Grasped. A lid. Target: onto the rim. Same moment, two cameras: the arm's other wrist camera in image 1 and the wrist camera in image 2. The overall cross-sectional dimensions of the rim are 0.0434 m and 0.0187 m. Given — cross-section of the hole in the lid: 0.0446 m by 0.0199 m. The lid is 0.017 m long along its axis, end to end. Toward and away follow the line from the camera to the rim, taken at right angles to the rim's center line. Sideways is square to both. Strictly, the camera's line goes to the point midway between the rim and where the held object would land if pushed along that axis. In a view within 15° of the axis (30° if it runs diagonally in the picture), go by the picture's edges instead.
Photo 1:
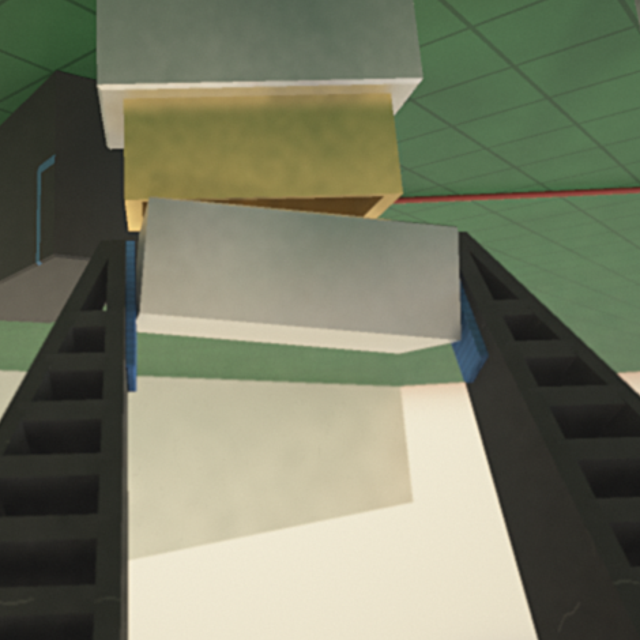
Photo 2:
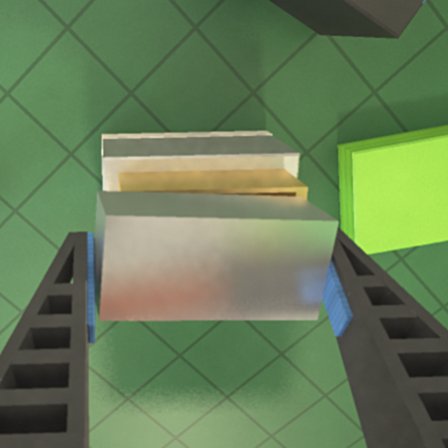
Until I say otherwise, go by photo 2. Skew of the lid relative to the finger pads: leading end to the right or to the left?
Left
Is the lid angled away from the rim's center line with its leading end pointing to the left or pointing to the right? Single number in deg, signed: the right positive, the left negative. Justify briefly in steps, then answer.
Leading end at [195, 239]
10 mm back along its center line: [208, 256]
If it were straight, that would be at [203, 257]
The difference has a component of 4.3 px to the right
At about 4.69 px/mm, that's 4.3 / 4.69 = 0.9 mm
Its rear end leans asin(0.9 / 10) = 5° that way, so its leading end points to the left
Answer: -5
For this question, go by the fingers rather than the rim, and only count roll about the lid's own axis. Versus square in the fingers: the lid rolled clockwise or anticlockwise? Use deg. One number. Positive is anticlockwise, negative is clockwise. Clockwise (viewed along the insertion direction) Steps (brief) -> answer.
Across its leading end, its midline runs from [94, 238] to [291, 241]
Square in the fingers, that would run from [94, 246] to [292, 233]
So it's rolled about 5° clockwise
Answer: -5
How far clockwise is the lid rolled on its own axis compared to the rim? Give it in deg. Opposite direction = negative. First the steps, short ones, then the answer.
Across its leading end, its midline runs from [94, 238] to [291, 241]
Matched to the rim, that would run from [94, 246] to [293, 233]
So it's rolled about 5° clockwise
Answer: 5
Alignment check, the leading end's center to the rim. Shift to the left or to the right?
Right
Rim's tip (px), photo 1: [256, 213]
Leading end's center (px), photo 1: [286, 229]
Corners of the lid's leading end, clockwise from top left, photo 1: [149, 195], [457, 225], [398, 256], [139, 232]
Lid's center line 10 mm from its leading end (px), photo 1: [284, 289]
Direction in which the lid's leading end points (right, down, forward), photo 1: [0.07, -0.97, 0.25]
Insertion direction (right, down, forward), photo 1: [-0.03, -0.97, 0.26]
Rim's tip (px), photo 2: [212, 227]
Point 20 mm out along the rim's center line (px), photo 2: [232, 261]
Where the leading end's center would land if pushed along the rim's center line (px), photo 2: [193, 234]
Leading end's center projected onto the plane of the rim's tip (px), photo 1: [285, 209]
